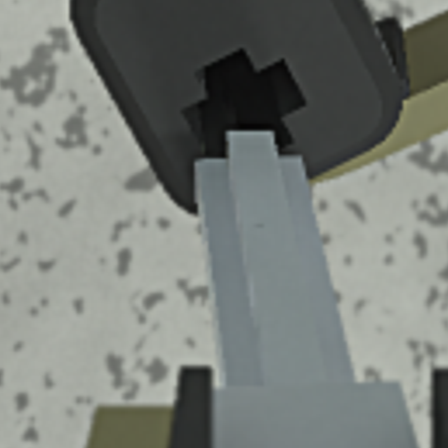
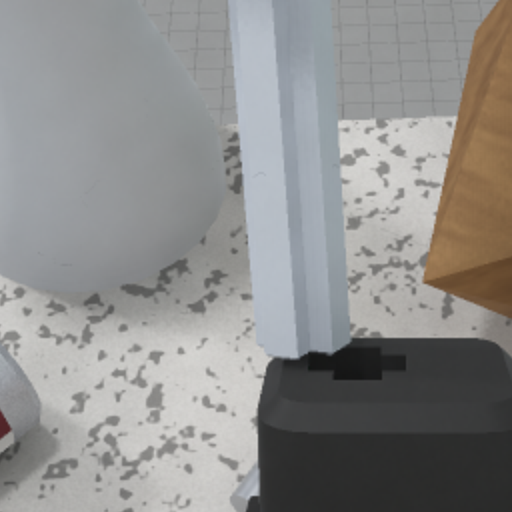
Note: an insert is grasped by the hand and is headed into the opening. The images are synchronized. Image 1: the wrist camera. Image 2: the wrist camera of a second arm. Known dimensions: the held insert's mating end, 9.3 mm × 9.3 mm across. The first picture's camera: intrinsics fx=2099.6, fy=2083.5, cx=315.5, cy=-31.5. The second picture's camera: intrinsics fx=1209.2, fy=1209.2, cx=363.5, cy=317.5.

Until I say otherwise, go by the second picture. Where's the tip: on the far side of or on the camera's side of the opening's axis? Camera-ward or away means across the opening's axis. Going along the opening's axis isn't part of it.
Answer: far side
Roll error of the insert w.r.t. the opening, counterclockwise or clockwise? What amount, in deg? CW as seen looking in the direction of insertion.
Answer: clockwise, 27°
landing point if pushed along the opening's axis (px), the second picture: [304, 354]
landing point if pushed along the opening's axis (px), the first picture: [247, 173]
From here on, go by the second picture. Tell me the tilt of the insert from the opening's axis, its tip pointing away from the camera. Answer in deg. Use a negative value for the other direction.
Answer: -1
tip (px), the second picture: [303, 346]
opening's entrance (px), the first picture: [244, 107]
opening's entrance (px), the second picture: [357, 362]
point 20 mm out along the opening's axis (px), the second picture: [357, 173]
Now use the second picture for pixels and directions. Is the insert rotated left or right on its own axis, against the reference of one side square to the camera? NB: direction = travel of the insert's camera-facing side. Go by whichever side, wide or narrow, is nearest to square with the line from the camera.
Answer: left
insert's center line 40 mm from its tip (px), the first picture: [292, 412]
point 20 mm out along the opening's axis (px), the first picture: [262, 191]
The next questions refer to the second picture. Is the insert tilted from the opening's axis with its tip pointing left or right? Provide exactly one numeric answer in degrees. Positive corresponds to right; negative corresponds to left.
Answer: 3
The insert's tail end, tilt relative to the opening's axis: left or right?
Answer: left
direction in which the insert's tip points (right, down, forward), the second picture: [0.05, 0.96, 0.29]
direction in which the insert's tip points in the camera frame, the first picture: [-0.11, -0.33, 0.94]
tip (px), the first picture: [248, 176]
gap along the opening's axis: 0.9 mm
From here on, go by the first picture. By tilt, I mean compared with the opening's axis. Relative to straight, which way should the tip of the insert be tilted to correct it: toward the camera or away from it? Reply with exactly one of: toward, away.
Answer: away
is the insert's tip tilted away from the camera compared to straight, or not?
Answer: no
